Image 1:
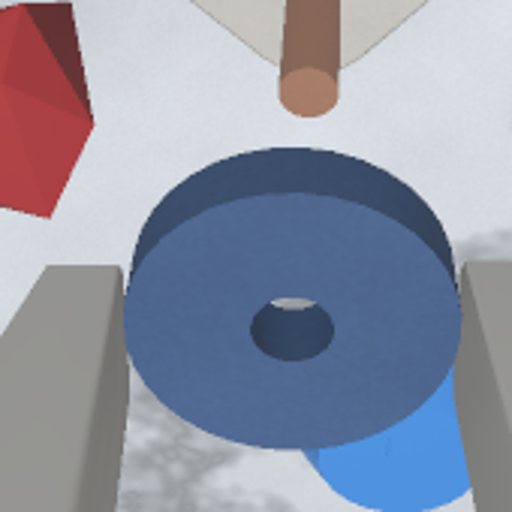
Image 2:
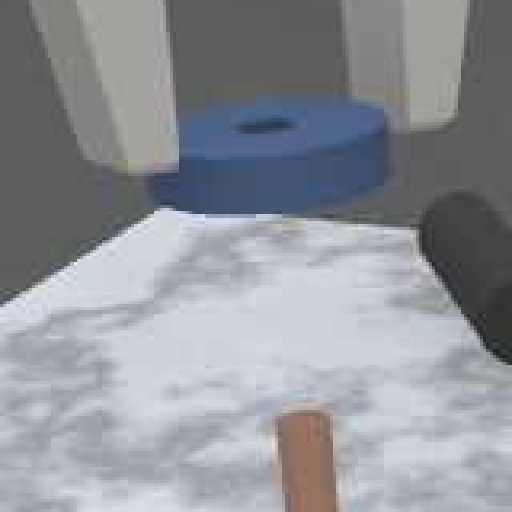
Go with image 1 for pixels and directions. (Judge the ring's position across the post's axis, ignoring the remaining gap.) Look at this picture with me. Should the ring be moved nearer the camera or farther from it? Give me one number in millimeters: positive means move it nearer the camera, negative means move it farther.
-1.7 mm
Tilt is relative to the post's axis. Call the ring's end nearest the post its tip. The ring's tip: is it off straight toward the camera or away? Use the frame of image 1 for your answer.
Away, by 3.8°.
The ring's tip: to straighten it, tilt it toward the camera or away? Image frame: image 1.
Toward, by 3.8°.
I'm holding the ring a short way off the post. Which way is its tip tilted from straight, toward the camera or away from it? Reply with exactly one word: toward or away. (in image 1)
away
